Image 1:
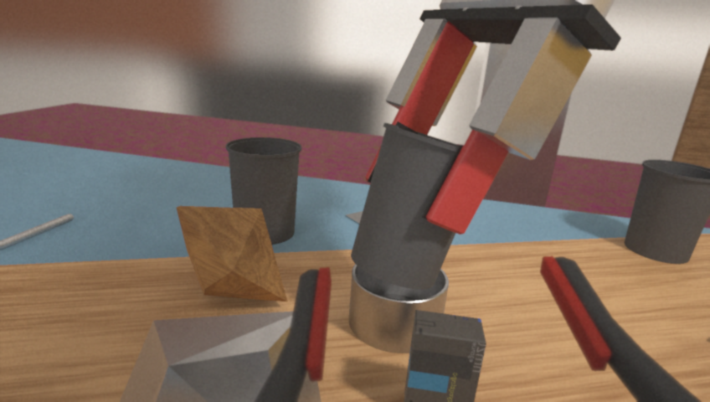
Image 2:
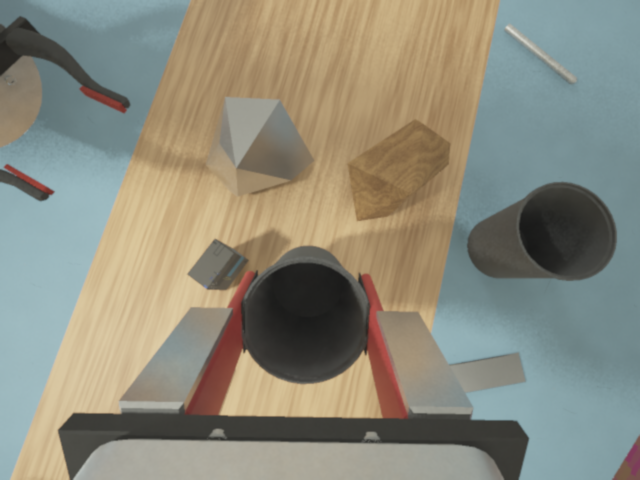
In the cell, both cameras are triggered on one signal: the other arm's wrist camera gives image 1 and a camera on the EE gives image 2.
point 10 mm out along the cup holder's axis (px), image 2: [310, 292]
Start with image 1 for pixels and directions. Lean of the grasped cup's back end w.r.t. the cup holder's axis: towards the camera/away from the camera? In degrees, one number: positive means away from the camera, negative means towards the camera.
+10
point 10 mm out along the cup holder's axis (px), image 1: [402, 257]
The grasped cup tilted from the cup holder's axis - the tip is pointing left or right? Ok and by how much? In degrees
left, 12°
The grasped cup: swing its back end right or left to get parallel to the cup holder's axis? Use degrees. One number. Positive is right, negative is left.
-12
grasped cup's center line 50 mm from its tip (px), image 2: [306, 307]
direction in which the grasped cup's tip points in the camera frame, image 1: [-0.29, 0.93, 0.21]
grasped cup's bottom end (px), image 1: [392, 267]
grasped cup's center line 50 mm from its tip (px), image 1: [424, 175]
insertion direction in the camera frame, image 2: [-0.01, 0.16, 0.99]
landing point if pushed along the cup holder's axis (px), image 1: [391, 277]
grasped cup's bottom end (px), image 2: [308, 282]
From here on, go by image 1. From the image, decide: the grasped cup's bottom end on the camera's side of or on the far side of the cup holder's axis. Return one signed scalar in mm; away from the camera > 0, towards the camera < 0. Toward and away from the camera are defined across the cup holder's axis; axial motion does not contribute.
-5
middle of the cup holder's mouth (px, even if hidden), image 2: [310, 292]
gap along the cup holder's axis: 6 mm
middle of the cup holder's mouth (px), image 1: [400, 274]
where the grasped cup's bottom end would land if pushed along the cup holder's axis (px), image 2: [308, 282]
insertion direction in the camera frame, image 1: [-0.06, 0.93, 0.35]
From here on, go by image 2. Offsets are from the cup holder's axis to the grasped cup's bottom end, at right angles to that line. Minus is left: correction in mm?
1 mm
